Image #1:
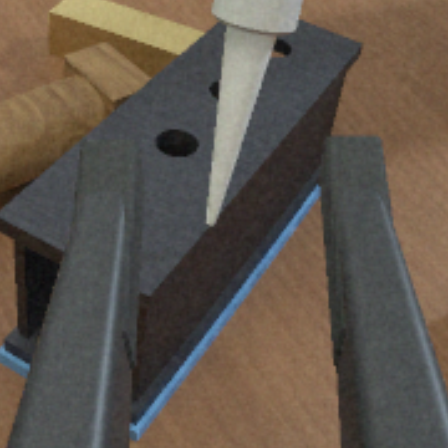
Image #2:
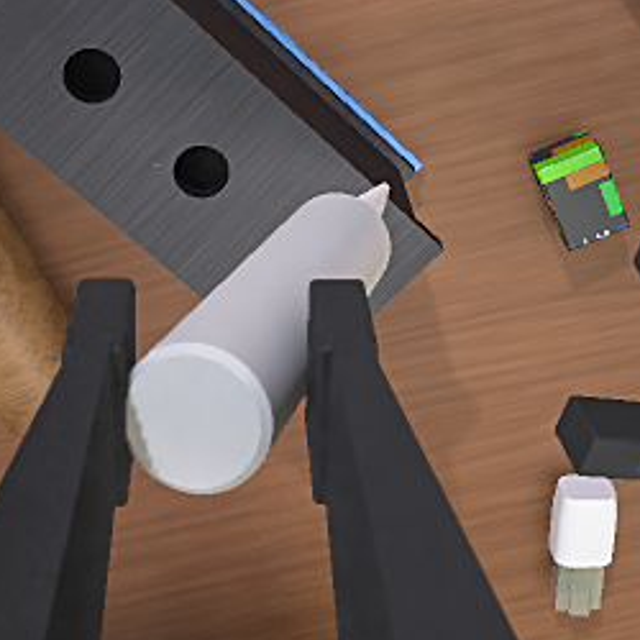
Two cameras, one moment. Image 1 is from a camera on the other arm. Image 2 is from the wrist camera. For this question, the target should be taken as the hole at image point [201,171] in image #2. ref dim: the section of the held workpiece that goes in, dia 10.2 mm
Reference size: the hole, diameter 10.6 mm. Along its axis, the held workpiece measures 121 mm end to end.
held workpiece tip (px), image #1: [210, 222]
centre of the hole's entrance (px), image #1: [176, 143]
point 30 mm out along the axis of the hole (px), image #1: [189, 38]
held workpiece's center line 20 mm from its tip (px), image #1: [229, 134]
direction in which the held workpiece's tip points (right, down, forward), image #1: [-0.19, 0.91, 0.36]
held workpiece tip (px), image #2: [384, 188]
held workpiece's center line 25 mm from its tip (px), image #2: [360, 218]
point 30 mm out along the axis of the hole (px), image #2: [198, 233]
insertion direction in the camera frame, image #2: [-0.07, -0.35, 0.94]
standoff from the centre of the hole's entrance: 6 mm
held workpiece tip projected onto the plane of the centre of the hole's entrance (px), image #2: [380, 176]
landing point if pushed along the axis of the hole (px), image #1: [207, 243]

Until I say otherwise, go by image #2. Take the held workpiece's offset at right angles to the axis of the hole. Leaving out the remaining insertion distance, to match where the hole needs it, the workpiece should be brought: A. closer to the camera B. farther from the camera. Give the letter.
A

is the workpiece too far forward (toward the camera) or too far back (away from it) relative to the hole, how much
too far back, 5 mm

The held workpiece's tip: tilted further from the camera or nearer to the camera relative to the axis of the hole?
further

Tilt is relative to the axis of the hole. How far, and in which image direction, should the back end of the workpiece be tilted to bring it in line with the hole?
14° to the right

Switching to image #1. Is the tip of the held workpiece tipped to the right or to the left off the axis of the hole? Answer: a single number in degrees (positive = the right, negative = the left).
-3

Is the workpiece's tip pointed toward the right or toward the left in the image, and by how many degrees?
Toward the left, 3°

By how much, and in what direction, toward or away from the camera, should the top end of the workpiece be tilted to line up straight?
18° toward the camera

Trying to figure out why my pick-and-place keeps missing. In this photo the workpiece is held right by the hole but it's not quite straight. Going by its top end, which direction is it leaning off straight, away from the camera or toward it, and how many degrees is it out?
Away from the camera, 18°
